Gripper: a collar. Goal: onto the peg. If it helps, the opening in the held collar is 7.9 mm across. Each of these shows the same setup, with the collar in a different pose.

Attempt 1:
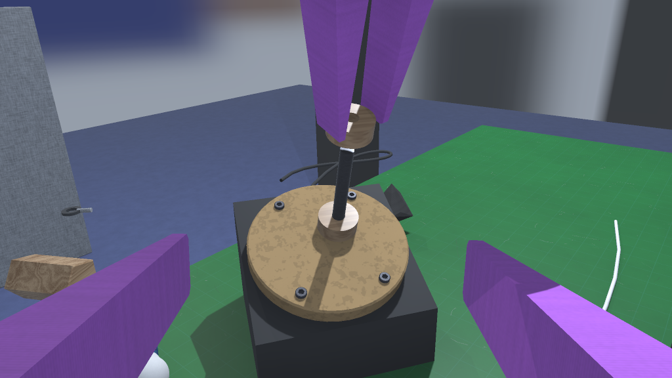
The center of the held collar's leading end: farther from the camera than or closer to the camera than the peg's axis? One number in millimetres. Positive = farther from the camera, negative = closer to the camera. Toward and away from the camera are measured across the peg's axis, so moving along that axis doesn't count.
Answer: 0.0
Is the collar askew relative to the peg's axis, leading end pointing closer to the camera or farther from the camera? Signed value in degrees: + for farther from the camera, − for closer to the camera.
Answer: 0

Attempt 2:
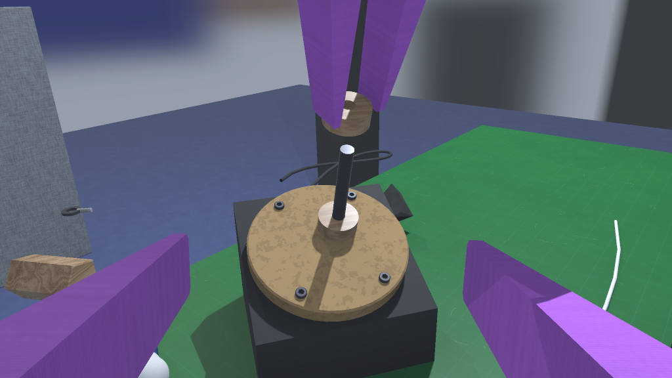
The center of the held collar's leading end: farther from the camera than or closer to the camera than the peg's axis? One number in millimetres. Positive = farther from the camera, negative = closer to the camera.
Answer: +2.6
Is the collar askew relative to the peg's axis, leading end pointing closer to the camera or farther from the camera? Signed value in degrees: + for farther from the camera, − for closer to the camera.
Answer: 0

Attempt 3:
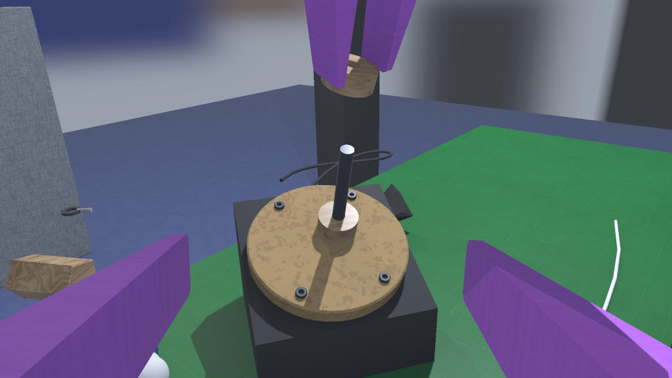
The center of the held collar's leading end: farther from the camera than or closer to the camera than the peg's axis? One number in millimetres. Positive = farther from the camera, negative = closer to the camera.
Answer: -3.9
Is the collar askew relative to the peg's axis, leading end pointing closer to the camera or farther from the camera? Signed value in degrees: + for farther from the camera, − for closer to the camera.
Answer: -9

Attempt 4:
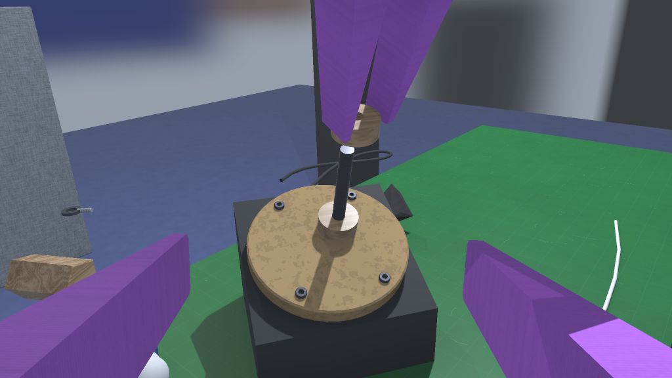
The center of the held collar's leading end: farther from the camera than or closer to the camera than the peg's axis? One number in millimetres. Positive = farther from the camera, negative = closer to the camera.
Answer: -2.1
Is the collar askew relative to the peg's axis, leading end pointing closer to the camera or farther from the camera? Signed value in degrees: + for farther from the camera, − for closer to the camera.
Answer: -4

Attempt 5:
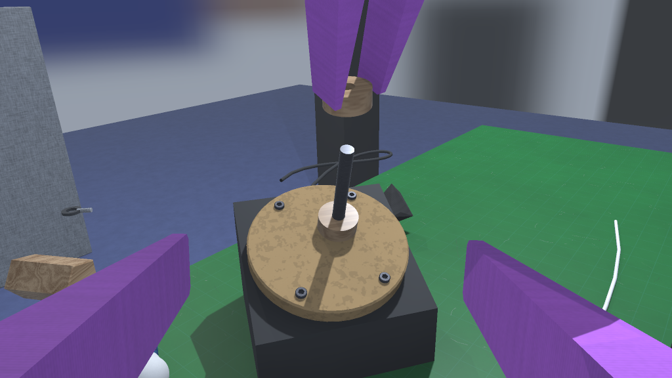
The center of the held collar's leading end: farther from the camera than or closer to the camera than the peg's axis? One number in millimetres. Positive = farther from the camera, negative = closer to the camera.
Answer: +2.9
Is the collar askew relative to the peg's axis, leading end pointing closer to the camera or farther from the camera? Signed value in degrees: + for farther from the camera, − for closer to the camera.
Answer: -8

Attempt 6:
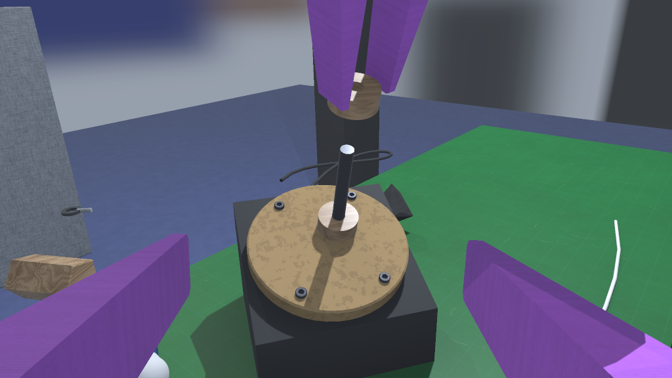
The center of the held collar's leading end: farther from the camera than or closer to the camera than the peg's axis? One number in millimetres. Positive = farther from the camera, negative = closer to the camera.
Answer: -3.5
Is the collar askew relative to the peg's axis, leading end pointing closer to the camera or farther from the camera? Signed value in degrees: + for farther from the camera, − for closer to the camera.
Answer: 0
